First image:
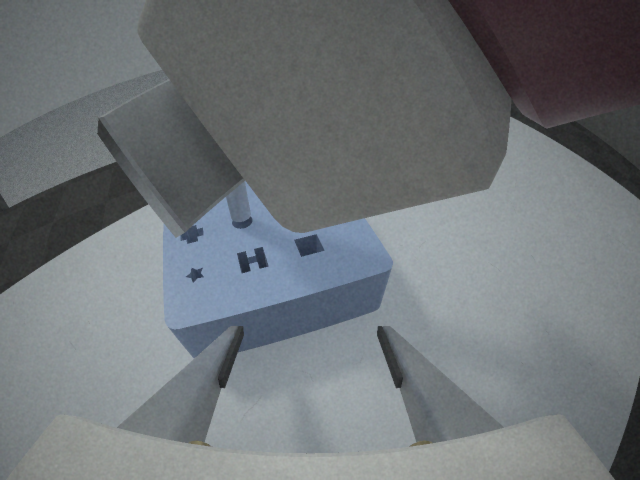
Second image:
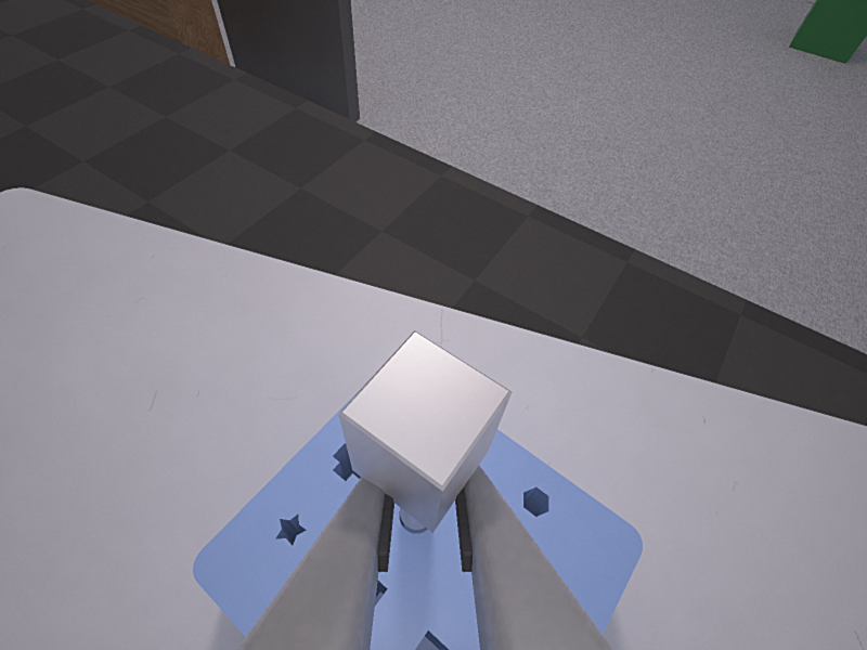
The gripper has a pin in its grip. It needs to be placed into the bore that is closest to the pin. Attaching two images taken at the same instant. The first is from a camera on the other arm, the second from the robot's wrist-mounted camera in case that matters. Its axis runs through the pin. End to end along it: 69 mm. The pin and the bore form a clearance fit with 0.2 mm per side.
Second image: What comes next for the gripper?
It's lined up and straight, so push it straight in.
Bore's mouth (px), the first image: (242, 221)
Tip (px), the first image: (241, 215)
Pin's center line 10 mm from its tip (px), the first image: (237, 198)
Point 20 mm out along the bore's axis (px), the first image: (234, 187)
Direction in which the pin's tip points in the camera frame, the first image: [0.01, 0.68, 0.73]
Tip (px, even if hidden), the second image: (416, 511)
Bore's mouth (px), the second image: (416, 515)
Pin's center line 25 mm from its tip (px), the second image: (419, 484)
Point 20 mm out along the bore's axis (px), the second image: (418, 494)
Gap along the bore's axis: 4 mm
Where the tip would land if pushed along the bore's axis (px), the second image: (416, 515)
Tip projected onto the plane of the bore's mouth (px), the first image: (242, 221)
